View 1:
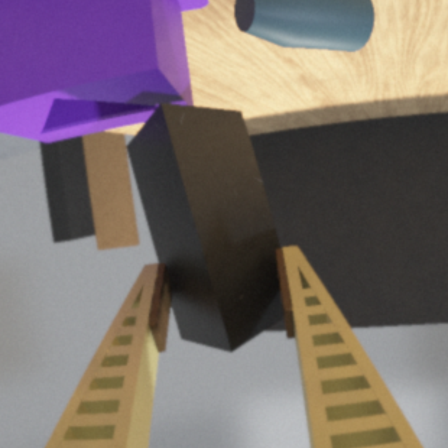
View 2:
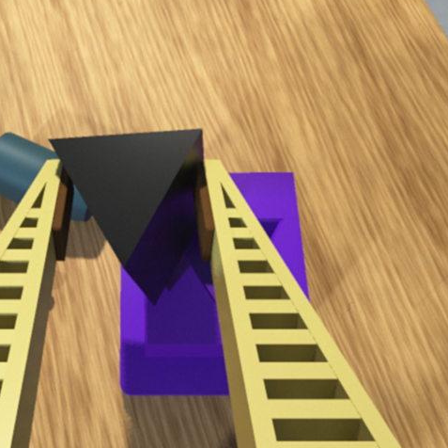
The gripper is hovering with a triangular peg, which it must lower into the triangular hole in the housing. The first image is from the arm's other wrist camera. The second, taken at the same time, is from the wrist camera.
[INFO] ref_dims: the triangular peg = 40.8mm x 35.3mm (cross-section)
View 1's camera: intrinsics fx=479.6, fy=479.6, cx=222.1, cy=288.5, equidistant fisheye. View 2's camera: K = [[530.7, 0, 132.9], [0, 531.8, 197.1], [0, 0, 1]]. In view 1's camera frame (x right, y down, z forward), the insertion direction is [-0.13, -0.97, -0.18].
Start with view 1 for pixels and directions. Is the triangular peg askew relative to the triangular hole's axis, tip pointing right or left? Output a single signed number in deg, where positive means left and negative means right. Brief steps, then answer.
Tip at (176, 120)
50 mm back along its center line: (220, 274)
If it were straight, that would be at (198, 278)
The difference has a component of 20.6 px right
At about 3.19 px/mm, that's 20.6 / 3.19 = 6.5 mm
Its back end leans asin(6.5 / 50) = 7° that way, so its tip points left
Final answer: 7
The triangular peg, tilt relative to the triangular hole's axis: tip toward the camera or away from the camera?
Away
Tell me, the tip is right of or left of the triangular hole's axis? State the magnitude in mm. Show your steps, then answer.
Tip at (176, 120), triangular hole at (88, 114)
Gap along the axis ≈ 7.2 mm
Pushed straight in, it lands at (173, 98)
Its miss has a component of 86.9 px right
Scale that way ≈ 3.18 px/mm
Offset = 86.9 / 3.18 = 27.3 mm
Final answer: 27.3 mm right
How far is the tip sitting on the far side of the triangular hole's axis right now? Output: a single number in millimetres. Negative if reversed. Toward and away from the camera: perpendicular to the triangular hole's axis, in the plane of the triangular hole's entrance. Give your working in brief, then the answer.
View 1: tip at (176, 120), triangular hole at (88, 114)
View 2: tip at (153, 242), triangular hole at (224, 252)
Let g be the gap along the axis, d the offset away from view 1's camera, and s the offset to the right in view 1
s ≈ 27.4 mm
In view 1 it looks 5.5 mm out along the axis: 0.98 g + 0.21 d - 0.02 s = 5.5
In view 2 it looks -9.8 mm out along the axis: 0.33 g + 0.9 d - 0.29 s = -9.8
Solving: g = 7.2 mm, d = -4.7 mm
Final answer: -4.7
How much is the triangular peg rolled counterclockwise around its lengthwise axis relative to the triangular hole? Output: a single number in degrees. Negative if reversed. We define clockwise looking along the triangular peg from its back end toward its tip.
0
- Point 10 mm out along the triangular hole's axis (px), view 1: (91, 144)
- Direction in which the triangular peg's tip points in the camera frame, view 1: [-0.27, -0.96, -0.11]
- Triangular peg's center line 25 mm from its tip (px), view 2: (145, 224)
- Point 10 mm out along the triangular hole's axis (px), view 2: (229, 245)
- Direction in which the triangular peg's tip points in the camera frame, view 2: [0.15, 0.32, 0.93]
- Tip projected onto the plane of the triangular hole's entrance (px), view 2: (152, 248)
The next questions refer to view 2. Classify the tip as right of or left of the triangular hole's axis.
Left
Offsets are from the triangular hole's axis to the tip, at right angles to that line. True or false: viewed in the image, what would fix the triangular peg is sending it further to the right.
True
